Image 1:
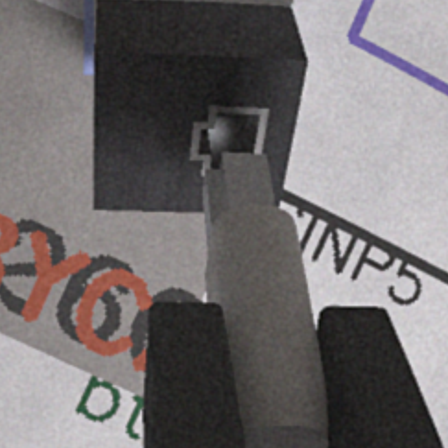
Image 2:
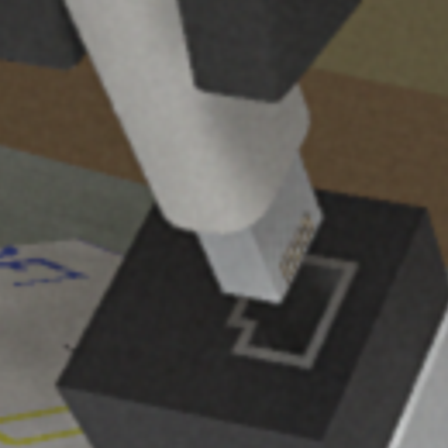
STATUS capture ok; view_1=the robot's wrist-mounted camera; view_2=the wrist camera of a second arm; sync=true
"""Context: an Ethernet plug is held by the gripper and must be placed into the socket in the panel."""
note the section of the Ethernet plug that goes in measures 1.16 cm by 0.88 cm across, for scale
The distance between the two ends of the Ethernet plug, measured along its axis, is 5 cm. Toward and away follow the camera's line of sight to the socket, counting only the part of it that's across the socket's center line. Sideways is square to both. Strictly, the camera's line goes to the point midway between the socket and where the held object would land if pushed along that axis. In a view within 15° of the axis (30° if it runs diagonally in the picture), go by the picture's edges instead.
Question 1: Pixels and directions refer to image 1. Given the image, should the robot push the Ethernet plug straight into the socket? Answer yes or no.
Yes. It's lined up and straight, so guide it straight in.
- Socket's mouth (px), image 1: (234, 143)
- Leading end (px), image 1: (239, 181)
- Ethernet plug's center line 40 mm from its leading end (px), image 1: (267, 397)
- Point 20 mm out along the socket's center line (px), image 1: (246, 229)
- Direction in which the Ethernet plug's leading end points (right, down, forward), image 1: [0.02, -0.75, 0.67]
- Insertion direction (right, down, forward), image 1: [0.02, -0.75, 0.66]
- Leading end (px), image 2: (273, 255)
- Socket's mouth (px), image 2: (296, 307)
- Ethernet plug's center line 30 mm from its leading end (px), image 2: (195, 60)
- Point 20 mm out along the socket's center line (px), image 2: (248, 192)
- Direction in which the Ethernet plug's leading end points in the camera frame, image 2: [0.13, 0.59, 0.80]
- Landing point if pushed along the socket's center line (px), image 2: (295, 308)
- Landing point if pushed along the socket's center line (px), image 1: (233, 143)
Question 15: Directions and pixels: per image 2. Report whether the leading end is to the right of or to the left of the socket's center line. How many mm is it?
0 mm
